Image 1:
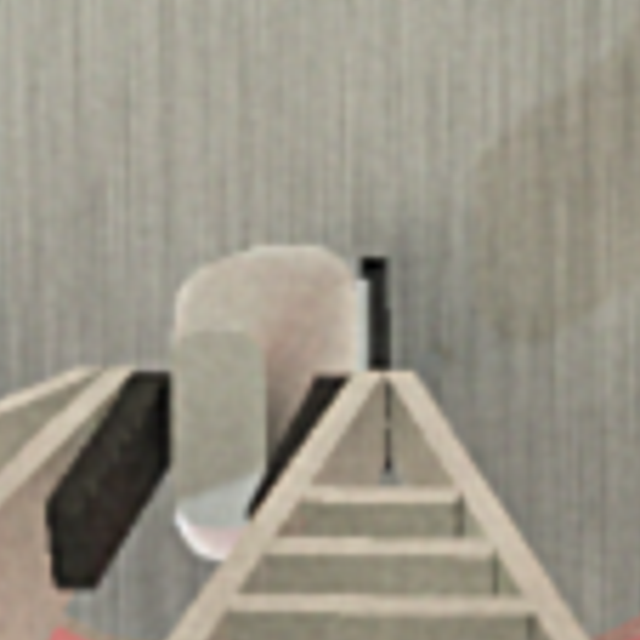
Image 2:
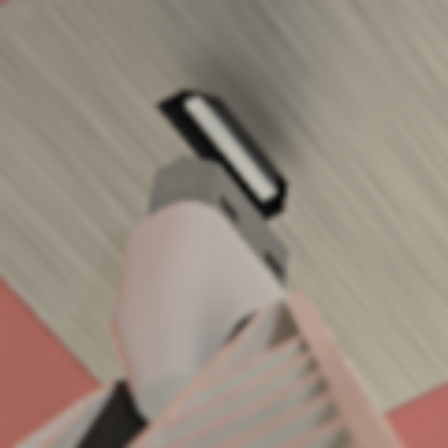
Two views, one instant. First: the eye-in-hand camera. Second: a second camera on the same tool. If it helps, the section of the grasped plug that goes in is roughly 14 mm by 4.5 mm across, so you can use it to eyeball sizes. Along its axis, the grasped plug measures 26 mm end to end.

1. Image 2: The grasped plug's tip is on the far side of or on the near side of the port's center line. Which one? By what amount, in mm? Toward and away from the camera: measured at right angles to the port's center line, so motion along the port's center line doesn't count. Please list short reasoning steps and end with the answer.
Image 2: tip at x=231, y=218, port at x=230, y=154
Image 1: tip at x=325, y=363, port at x=353, y=363
Let g be the gap along the axis, d the offset away from image 2's camera, and s the offset to the right in image 2
s ≈ 0.8 mm
In image 2 it looks 5.1 mm out along the axis: 0.54 g + 0.84 d = 5.1
In image 1 it looks 1.5 mm out along the axis: 0.25 g - 0.93 d + 0.28 s = 1.5
Solving: g = 8.2 mm, d = 0.8 mm
Answer: 0.8 mm to the far side
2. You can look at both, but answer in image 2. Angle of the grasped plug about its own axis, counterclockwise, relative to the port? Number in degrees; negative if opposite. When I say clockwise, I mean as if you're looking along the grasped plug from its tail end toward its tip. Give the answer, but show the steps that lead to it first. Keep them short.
Across its tip, its midline runs from x=207, y=230 to x=255, y=206
Matched to the port, that would run from x=208, y=230 to x=254, y=206
So it's rolled about 0°
Answer: 0
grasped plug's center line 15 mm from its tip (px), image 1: x=268, y=398
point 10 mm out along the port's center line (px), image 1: x=320, y=385
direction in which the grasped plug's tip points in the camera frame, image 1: [0.03, -0.06, 1.00]
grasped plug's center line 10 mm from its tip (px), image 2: x=221, y=292
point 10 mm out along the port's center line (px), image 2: x=220, y=221
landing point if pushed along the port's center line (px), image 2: x=238, y=163
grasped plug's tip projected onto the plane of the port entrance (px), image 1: x=352, y=346
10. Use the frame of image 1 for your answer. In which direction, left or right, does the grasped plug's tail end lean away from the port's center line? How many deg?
0 degrees
